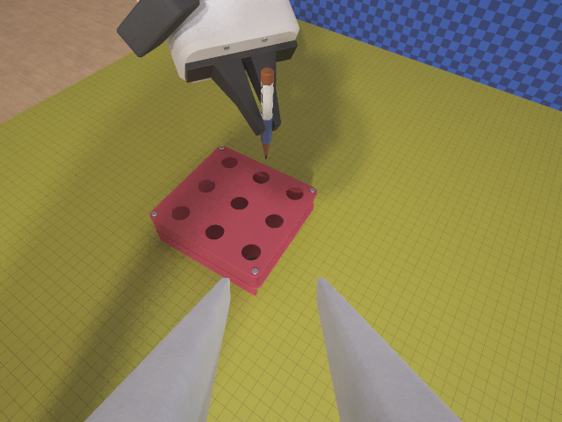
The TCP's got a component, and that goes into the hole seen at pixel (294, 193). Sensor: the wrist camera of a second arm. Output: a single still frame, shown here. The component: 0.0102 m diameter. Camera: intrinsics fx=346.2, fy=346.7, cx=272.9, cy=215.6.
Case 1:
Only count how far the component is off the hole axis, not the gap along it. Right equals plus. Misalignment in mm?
-31 mm
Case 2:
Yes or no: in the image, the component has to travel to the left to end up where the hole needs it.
No
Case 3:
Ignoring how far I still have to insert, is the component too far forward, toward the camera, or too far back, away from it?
It's too far back.
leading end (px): x=265, y=158
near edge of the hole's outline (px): x=294, y=200
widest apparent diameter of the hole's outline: 17 px
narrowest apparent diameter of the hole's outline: 13 px
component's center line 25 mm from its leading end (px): x=266, y=140
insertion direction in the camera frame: [-0.03, 0.59, 0.81]
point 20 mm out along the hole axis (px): x=296, y=179
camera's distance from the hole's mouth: 34.1 cm
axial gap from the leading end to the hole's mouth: 19 mm
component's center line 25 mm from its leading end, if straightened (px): x=266, y=139
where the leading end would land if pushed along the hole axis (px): x=265, y=172
